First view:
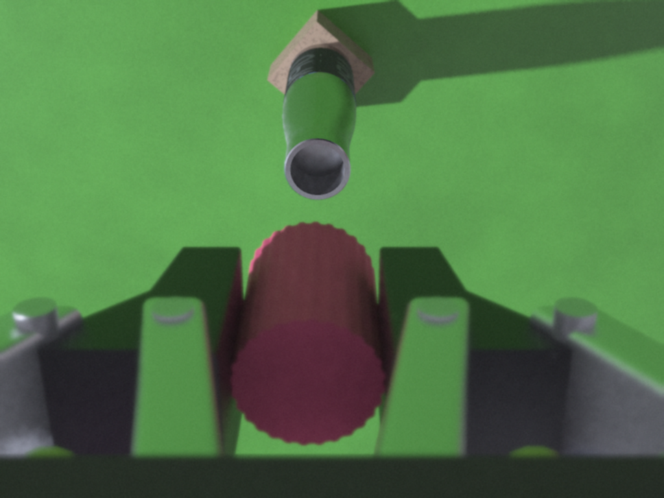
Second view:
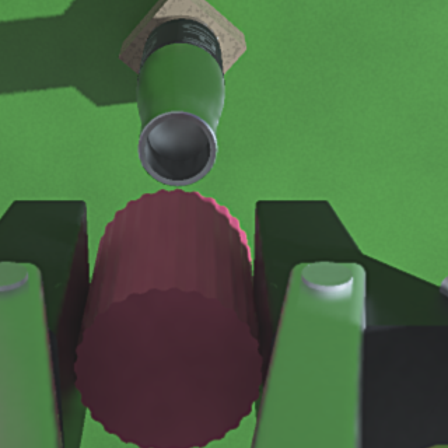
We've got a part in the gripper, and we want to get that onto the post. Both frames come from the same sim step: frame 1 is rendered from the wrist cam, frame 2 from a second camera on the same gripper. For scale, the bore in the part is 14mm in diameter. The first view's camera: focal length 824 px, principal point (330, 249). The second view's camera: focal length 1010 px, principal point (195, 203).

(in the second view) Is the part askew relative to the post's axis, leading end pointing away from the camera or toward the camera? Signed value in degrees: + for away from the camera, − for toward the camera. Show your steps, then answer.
Leading end at (174, 259)
20 mm back along its center line: (170, 339)
If it were straight, that would be at (170, 339)
The difference has a component of 0.0 px away from the camera
At about 8.21 px/mm, that's 0.0 / 8.21 = 0.0 mm
Its tail end leans asin(0.0 / 20) = 0° that way
So: 0
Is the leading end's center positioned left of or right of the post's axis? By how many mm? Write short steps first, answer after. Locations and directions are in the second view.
Leading end at (174, 259), post at (177, 150)
Gap along the axis ≈ 43.4 mm
Pushed straight on, it lands at (179, 148)
Its miss has a component of 1.3 px right
Scale that way ≈ 6.05 px/mm
Offset = 1.3 / 6.05 = 0.2 mm
So: Right, 0.2 mm
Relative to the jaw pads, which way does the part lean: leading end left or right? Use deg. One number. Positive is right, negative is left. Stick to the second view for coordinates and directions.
0
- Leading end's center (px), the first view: (311, 278)
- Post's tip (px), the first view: (317, 170)
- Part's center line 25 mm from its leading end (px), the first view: (308, 376)
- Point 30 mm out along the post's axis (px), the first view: (314, 237)
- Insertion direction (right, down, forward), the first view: [0.00, -0.46, 0.89]
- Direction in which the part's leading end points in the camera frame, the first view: [0.00, -0.46, 0.89]
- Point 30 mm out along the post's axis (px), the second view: (174, 220)
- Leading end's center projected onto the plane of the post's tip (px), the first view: (316, 171)
